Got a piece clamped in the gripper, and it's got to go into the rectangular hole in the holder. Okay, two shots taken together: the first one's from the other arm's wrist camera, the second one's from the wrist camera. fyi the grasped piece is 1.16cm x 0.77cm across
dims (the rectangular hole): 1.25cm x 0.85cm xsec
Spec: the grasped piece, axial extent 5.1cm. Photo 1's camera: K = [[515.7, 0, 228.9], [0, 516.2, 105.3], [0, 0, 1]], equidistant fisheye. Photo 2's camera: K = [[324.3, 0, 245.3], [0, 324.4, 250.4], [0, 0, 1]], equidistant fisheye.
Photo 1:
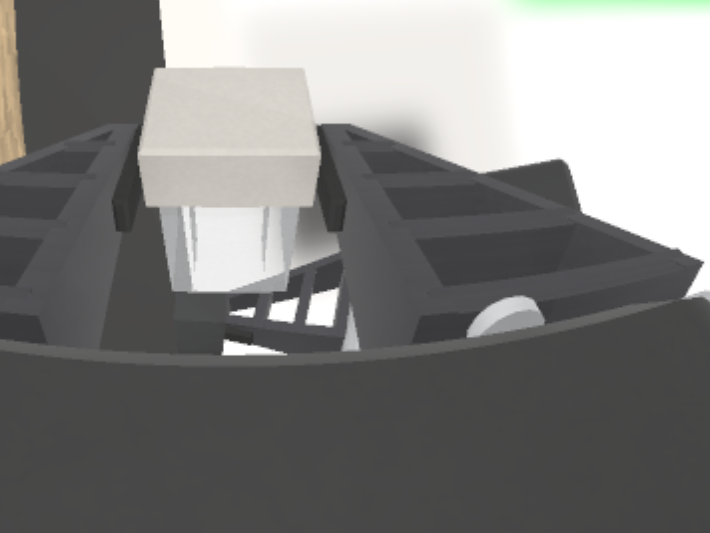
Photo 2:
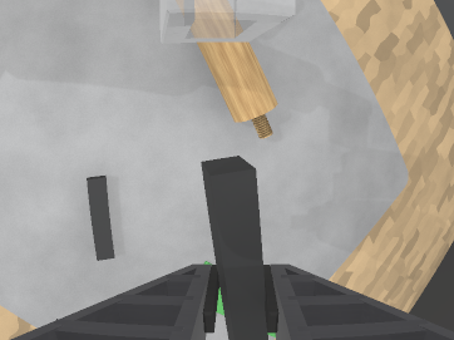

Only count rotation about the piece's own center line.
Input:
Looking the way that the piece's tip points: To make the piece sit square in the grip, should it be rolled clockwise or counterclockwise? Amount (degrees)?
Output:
15° counterclockwise
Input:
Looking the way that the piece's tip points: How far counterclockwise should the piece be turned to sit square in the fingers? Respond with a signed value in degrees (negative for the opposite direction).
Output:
15
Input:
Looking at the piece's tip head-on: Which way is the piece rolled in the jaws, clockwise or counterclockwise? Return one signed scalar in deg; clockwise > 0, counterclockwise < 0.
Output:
-15
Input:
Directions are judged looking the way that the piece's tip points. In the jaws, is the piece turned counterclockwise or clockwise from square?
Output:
Clockwise
